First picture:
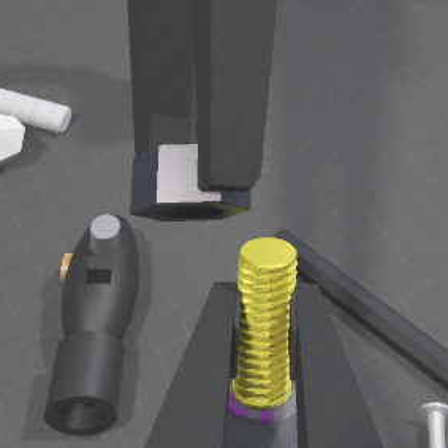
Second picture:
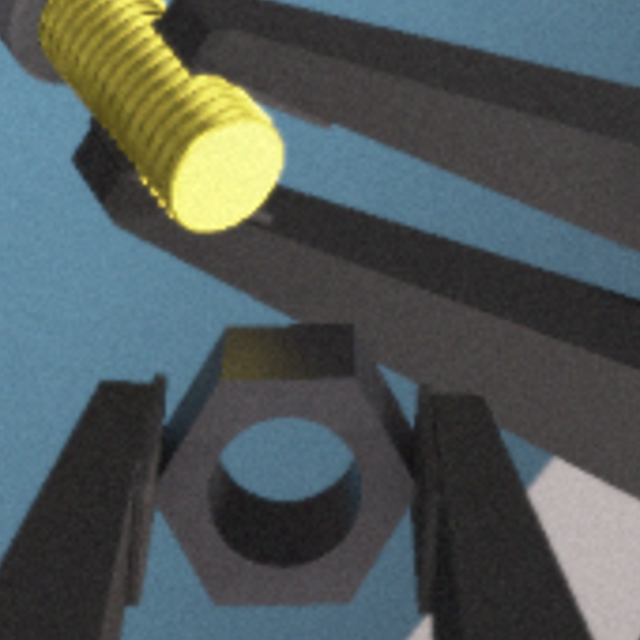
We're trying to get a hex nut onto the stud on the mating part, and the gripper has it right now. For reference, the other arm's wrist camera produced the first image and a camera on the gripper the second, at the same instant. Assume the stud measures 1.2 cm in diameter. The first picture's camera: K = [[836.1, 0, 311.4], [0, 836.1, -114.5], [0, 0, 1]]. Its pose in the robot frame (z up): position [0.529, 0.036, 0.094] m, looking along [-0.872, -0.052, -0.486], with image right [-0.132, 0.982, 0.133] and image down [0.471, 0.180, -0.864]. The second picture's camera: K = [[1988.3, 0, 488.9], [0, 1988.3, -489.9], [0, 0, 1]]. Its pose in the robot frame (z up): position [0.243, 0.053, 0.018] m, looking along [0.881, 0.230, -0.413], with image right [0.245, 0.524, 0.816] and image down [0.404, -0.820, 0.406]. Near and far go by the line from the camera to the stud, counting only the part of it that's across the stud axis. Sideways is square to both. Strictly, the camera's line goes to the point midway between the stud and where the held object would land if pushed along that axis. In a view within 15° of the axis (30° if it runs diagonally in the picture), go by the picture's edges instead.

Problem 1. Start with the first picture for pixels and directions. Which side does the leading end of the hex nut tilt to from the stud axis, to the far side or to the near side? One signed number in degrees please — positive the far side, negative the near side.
-35

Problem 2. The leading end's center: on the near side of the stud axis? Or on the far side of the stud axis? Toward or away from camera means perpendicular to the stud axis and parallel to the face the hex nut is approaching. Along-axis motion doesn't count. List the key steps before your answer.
The first picture: leading end at (190, 212), stud at (268, 251)
The second picture: leading end at (288, 430), stud at (228, 176)
Let g be the gap along the axis, d the offset away from the first picture's camera, and s the offset to the right in the first picture
s ≈ -15.2 mm
In the first picture it looks 6.0 mm out along the axis: 0.88 g + 0.47 d + 0.02 s = 6.0
In the second picture it looks 19.7 mm out along the axis: 0.72 g - 0.63 d - 0.28 s = 19.7
Solving: g = 12.6 mm, d = -10.1 mm
So: Near side
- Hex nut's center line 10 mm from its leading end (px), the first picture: (191, 157)
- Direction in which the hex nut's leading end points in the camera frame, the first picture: [0.05, 0.86, -0.50]
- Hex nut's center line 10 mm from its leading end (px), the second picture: (285, 491)
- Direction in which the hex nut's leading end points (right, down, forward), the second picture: [-0.08, -0.05, 1.00]
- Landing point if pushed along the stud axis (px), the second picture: (221, 341)
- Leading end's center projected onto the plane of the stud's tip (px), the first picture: (187, 277)

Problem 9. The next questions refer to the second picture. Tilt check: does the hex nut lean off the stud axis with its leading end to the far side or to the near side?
Far side

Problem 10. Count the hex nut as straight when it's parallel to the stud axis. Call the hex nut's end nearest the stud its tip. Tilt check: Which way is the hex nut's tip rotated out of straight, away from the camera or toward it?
The tip is rotated 31° away from the camera.

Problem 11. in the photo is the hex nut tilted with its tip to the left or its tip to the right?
right

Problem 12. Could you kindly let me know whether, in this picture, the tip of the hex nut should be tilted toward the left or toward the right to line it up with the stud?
The tip should be tilted toward the left.
